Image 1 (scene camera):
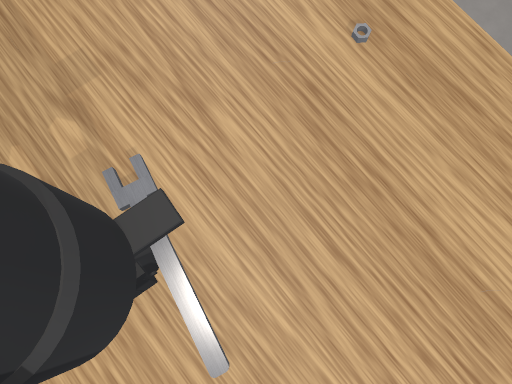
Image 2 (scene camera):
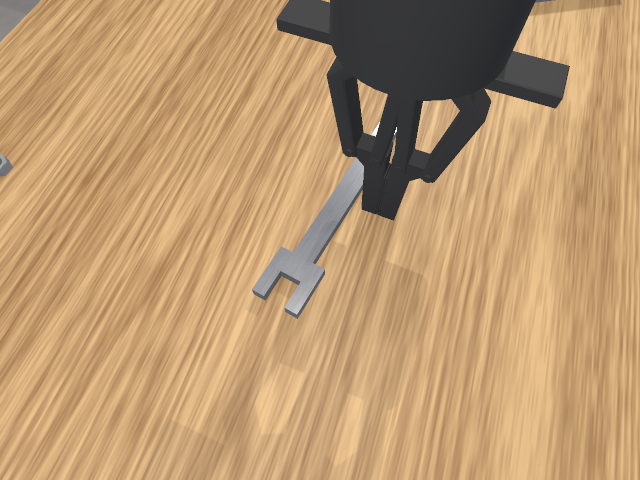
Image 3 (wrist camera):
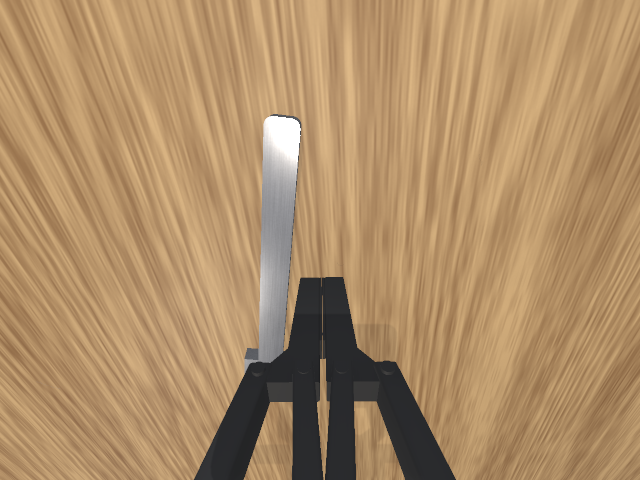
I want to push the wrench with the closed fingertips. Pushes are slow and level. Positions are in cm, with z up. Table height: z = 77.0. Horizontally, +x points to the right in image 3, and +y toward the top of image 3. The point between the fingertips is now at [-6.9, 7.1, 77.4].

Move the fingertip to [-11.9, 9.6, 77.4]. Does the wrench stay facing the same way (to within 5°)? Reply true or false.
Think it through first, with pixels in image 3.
The push goes from [321, 285] to [213, 242].
In image 3, it goes mostly left.
The center of mass is at [274, 299].
The push's line passes above the center of mass.
Pushing left, above the center of mass, turns it counterclockwise.
Answer: false
